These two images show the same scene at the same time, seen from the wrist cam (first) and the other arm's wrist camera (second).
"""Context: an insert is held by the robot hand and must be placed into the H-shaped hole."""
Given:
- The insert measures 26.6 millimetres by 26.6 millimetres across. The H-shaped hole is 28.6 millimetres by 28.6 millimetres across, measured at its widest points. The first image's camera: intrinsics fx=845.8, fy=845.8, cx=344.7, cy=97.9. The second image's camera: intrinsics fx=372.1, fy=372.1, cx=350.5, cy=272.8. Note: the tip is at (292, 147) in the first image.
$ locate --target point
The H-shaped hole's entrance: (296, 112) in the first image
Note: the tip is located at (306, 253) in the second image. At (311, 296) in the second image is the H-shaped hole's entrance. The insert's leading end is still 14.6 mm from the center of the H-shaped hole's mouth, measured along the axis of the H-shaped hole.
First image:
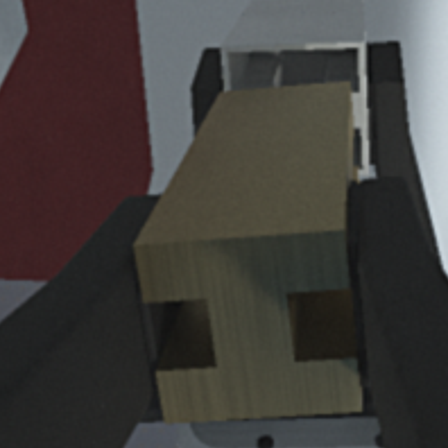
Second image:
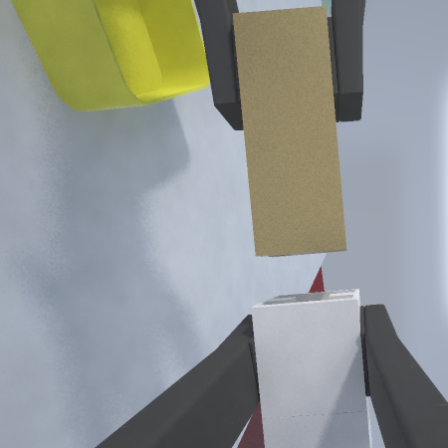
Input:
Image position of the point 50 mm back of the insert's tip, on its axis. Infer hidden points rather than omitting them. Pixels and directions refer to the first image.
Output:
(266, 260)

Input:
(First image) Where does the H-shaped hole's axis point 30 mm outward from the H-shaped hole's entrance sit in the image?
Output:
(285, 160)

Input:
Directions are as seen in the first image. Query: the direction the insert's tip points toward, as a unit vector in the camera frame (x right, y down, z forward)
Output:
[0.02, -0.29, 0.96]

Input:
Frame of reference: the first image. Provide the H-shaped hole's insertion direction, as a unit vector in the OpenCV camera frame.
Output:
[0.02, -0.29, 0.96]

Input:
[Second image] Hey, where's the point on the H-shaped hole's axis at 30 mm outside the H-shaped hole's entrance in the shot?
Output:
(303, 207)

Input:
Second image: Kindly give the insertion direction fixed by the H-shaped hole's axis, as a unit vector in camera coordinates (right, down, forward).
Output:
[0.09, 1.00, 0.04]

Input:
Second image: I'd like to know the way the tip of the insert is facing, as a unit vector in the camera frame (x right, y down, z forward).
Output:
[0.09, 1.00, 0.04]

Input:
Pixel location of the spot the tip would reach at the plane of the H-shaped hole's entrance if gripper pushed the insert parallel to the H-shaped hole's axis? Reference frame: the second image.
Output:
(310, 297)

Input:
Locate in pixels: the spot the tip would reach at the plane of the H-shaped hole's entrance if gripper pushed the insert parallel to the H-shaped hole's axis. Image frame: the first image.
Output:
(297, 125)

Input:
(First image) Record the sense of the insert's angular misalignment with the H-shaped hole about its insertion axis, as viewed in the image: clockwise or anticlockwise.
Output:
anticlockwise

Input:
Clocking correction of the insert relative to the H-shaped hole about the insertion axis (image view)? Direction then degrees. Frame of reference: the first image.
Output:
CW 3 deg

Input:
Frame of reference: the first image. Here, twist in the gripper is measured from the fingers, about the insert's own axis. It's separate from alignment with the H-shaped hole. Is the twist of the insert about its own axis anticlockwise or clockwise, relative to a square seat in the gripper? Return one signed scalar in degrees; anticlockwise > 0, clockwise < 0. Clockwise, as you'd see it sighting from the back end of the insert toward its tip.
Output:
0

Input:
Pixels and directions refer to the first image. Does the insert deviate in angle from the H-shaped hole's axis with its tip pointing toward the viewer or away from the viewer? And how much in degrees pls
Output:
0°

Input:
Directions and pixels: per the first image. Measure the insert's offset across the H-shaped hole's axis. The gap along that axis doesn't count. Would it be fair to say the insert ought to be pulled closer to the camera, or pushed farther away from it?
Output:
pulled

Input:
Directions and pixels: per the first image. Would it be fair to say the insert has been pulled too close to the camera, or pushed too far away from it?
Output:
pushed
